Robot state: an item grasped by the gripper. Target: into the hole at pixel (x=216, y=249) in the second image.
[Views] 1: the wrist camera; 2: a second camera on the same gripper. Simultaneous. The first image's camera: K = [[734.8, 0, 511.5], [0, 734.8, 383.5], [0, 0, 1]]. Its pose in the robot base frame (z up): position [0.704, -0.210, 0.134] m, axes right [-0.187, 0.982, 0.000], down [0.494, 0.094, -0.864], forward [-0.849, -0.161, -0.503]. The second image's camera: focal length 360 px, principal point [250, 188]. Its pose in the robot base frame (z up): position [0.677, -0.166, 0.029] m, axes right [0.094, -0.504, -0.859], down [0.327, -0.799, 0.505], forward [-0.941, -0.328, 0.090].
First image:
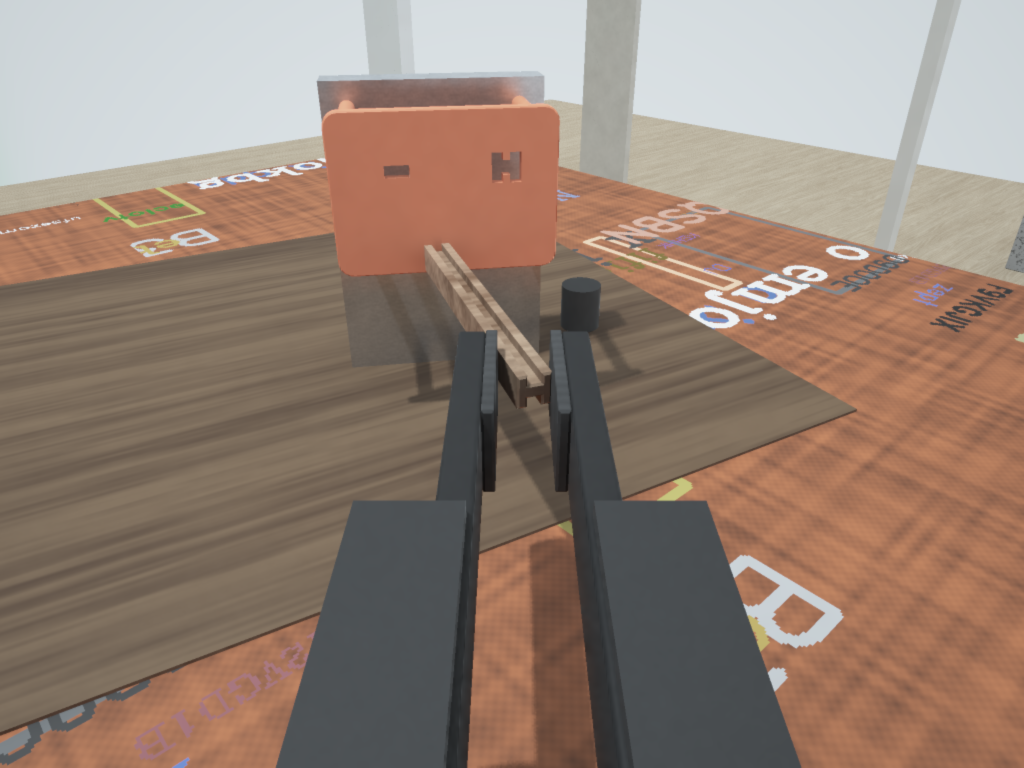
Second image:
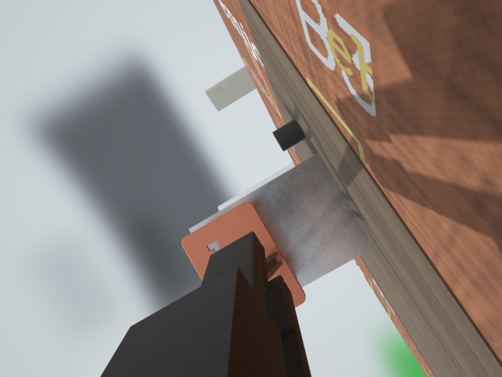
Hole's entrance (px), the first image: [506, 167]
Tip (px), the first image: [436, 255]
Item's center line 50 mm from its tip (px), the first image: [485, 323]
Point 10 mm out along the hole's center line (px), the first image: [512, 176]
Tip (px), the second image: [273, 260]
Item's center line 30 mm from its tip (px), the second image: [267, 265]
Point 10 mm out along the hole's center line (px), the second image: [213, 253]
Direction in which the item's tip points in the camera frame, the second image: [0.17, 0.11, 0.98]
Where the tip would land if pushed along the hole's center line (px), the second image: [274, 260]
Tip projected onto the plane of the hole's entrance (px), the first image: [436, 255]
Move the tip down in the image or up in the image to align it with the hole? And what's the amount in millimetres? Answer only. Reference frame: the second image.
Up, 6 mm
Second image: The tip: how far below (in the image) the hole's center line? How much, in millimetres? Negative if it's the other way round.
+6
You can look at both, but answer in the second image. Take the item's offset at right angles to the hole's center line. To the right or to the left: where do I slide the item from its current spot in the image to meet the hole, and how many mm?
To the left, 33 mm
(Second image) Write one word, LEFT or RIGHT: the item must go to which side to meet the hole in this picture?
LEFT
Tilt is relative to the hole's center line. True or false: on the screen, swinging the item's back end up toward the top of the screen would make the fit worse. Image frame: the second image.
True
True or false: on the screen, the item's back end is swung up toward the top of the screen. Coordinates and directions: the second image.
True
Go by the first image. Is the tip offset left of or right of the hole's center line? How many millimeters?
Left, 28 mm
